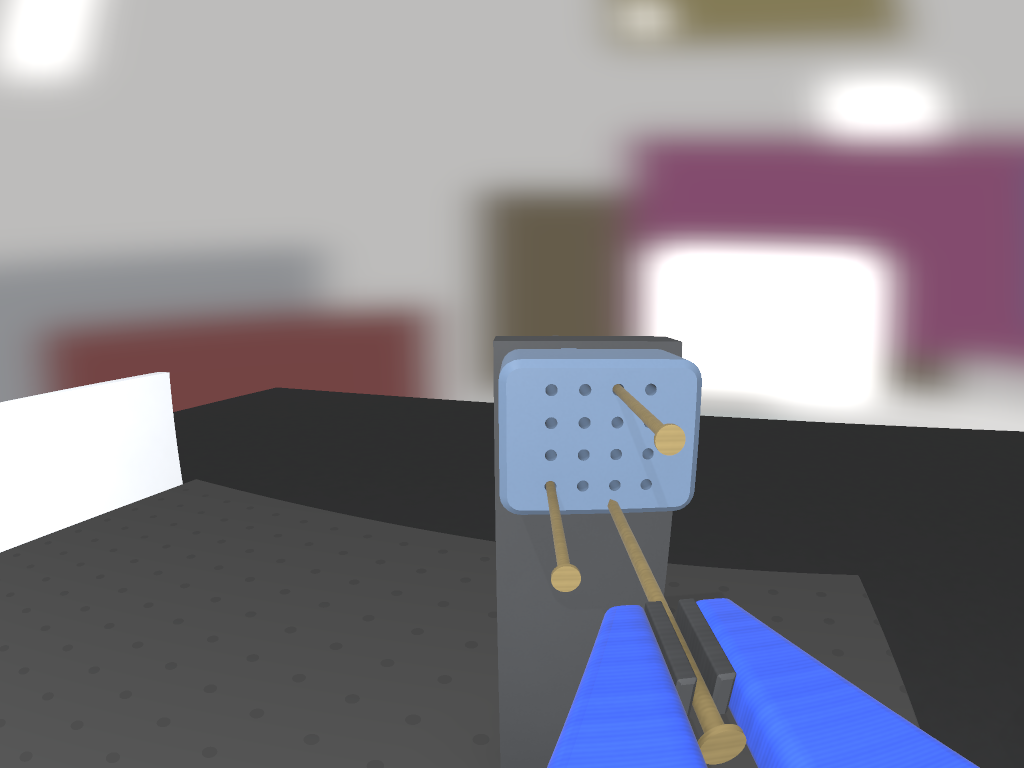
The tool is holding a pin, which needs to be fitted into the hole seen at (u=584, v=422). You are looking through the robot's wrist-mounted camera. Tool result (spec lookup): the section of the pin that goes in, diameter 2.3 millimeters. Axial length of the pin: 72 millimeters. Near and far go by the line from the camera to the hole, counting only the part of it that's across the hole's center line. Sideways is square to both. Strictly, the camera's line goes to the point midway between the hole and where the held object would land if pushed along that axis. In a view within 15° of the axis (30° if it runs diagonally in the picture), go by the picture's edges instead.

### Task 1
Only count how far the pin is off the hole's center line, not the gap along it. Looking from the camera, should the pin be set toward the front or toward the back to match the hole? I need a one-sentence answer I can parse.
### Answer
It should be set toward the front.
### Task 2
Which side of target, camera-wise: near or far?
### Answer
Far.
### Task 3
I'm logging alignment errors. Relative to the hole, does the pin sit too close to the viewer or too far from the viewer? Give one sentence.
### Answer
It sits too far from the viewer.
